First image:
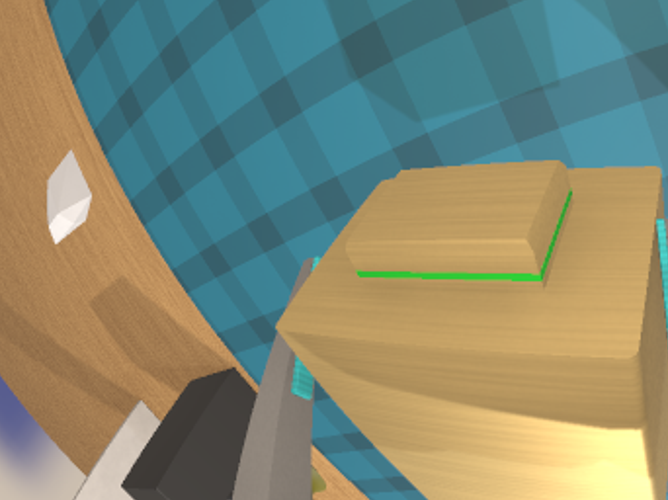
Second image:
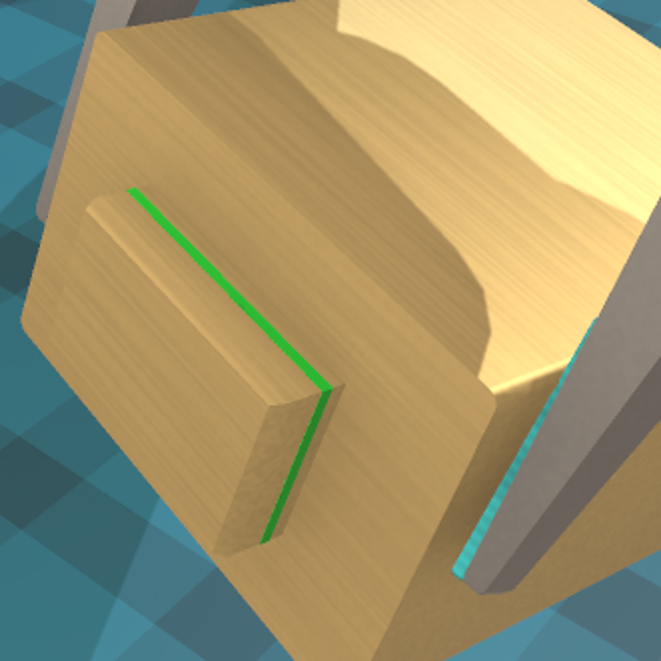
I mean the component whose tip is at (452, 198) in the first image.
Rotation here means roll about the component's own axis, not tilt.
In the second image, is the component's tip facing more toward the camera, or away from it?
Toward

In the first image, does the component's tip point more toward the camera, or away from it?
Toward

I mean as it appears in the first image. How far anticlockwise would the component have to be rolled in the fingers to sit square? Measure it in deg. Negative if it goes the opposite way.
+8.3

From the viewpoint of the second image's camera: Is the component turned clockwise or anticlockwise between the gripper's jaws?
Clockwise
